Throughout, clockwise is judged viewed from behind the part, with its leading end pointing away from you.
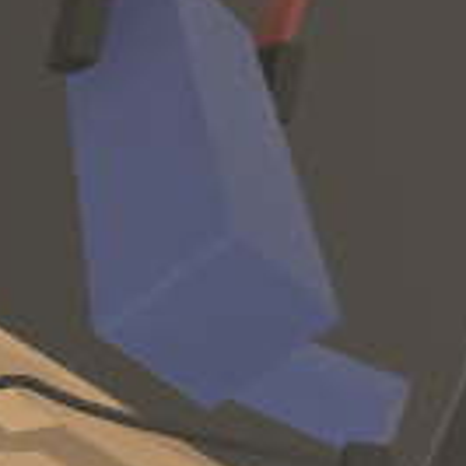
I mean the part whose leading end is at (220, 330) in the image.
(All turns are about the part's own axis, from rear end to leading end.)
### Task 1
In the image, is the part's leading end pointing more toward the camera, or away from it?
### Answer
toward

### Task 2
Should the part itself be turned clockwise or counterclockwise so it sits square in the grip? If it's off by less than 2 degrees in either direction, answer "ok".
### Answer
clockwise

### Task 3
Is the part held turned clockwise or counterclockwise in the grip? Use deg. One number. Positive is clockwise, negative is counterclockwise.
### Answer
-25
